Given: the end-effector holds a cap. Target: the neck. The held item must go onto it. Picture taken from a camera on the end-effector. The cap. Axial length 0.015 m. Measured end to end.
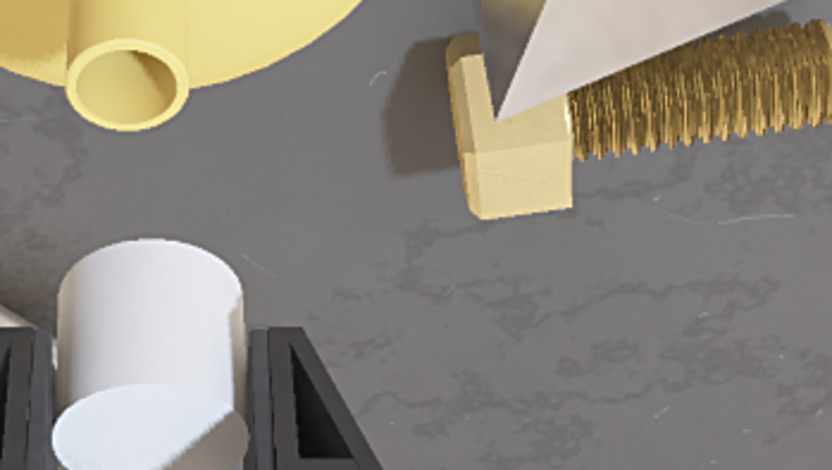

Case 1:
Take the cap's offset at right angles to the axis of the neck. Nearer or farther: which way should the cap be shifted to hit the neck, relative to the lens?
Nearer
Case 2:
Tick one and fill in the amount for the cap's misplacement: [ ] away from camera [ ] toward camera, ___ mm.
Away from camera, 12.0 mm
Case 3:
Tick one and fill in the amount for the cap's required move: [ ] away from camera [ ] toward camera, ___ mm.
Toward camera, 12.0 mm
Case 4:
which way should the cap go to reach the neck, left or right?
left
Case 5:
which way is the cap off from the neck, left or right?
right
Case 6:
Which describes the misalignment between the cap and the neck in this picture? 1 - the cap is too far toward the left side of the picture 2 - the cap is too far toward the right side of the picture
2
